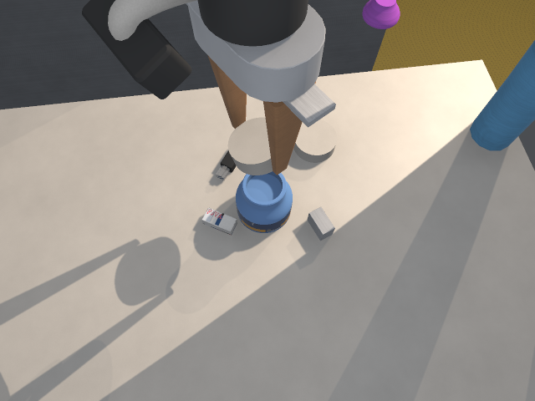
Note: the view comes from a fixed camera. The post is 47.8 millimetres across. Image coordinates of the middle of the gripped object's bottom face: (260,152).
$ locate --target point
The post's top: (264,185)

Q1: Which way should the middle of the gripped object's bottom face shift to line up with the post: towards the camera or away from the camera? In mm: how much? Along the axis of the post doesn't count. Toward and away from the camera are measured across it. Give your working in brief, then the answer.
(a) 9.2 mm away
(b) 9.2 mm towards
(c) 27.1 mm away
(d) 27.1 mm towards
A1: Lower end at (260,152), post at (264,185)
Gap along the axis ≈ 51.9 mm
Pushed straight on, it lands at (260,177)
Its miss has a component of 7.6 px away from the camera
Scale that way ≈ 0.83 px/mm
Offset = 7.6 / 0.83 = 9.2 mm
Answer: b

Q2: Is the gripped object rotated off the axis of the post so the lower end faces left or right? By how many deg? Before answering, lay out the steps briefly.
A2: Lower end at (260,152)
10 mm back along its center line: (258,145)
If it were straight, that would be at (260,146)
The difference has a component of 2.6 px left
At about 1.07 px/mm, that's 2.6 / 1.07 = 2.4 mm
Its back end leans asin(2.4 / 10) = 14° that way, so its lower end points right
Answer: Right, 14°

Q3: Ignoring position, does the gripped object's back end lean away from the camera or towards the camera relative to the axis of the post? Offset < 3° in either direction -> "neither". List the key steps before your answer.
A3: Lower end at (260,152)
10 mm back along its center line: (258,145)
If it were straight, that would be at (260,146)
The difference has a component of 0.9 px away from the camera
At about 0.91 px/mm, that's 0.9 / 0.91 = 1.0 mm
Its back end leans asin(1.0 / 10) = 6° that way, so its lower end points towards the camera
Answer: Away

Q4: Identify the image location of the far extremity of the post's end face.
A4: (264,166)

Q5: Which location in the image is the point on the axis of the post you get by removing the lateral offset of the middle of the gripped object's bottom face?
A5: (264,160)
